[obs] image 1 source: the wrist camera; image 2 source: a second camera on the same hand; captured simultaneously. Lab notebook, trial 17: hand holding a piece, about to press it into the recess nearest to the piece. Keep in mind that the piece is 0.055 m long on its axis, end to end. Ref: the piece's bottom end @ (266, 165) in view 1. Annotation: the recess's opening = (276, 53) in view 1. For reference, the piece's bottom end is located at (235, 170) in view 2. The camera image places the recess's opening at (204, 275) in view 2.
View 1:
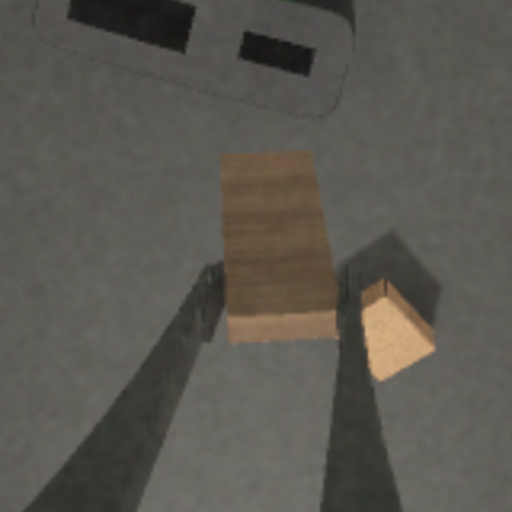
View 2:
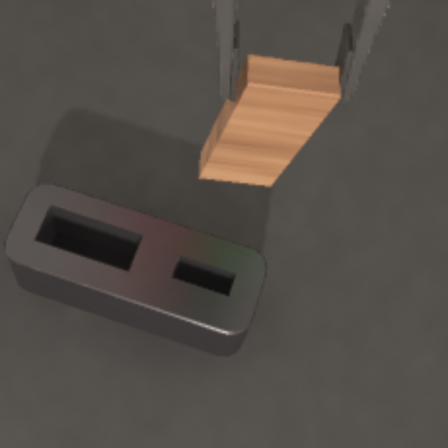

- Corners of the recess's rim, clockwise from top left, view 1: (244, 30), (316, 49), (308, 77), (237, 58)
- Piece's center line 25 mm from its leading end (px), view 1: (273, 230)
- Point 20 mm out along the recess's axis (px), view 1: (272, 77)
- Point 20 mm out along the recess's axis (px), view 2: (208, 254)
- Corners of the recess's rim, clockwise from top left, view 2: (179, 255), (236, 274), (229, 296), (171, 277)
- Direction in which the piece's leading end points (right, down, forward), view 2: [-0.15, 0.32, 0.94]
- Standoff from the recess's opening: 78.3 mm
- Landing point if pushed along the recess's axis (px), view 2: (210, 275)
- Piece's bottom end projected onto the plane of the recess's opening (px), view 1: (285, 53)
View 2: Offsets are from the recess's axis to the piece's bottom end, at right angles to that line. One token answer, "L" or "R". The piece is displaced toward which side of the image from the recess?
R
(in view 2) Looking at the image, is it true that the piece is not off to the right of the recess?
No
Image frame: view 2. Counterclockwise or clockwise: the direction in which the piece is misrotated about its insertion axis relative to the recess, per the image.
counterclockwise
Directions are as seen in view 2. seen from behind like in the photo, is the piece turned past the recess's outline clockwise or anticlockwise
anticlockwise
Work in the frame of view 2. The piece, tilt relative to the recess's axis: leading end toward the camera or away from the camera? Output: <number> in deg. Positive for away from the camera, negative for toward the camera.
6
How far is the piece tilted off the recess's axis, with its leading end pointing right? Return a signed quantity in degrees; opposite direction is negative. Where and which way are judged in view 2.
-8
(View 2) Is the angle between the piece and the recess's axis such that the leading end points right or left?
Left
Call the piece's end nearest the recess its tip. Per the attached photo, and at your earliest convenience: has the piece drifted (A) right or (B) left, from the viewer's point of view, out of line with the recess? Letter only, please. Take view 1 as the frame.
A
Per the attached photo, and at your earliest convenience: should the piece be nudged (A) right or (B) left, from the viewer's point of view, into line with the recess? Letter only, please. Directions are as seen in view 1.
B
